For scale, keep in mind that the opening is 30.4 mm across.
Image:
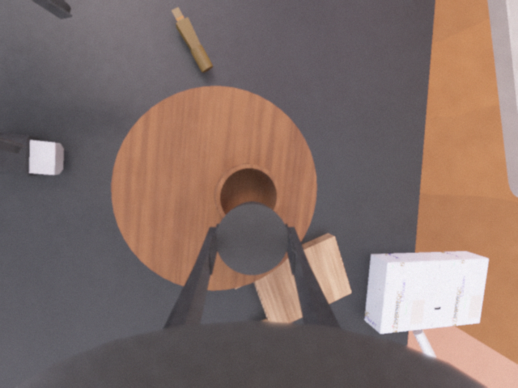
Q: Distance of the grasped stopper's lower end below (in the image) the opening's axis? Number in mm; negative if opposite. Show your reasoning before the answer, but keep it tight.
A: Leading end at (252, 227), opening at (249, 197)
Gap along the axis ≈ 3.4 mm
Pushed straight in, it lands at (250, 226)
Its miss has a component of 28.8 px down in the image
Scale that way ≈ 1.88 px/mm
Offset = 28.8 / 1.88 = 15.3 mm
So: 15.3

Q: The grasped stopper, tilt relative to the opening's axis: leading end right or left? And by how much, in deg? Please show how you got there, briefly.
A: Leading end at (252, 227)
20 mm back along its center line: (252, 237)
If it were straight, that would be at (262, 237)
The difference has a component of 10.3 px left
At about 2.17 px/mm, that's 10.3 / 2.17 = 4.7 mm
Its back end leans asin(4.7 / 20) = 14° that way, so its leading end points right
So: 14° right

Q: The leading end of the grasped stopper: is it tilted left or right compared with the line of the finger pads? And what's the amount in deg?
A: 0°
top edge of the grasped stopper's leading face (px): (252, 201)
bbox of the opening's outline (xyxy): [220, 168, 276, 225]
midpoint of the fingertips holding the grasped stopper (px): (252, 232)
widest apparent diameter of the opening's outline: 58 px
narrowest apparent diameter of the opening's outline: 56 px
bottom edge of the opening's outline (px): (249, 225)
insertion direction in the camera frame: [-0.24, -0.12, 0.96]
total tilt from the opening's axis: 14°
